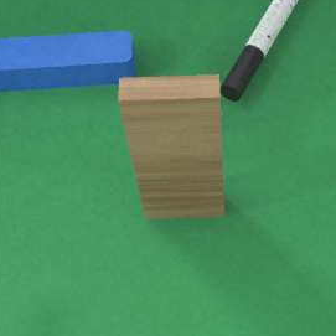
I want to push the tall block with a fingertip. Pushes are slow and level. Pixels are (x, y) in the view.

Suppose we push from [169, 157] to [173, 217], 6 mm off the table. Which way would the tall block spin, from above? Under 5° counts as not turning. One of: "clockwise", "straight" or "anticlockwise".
anticlockwise
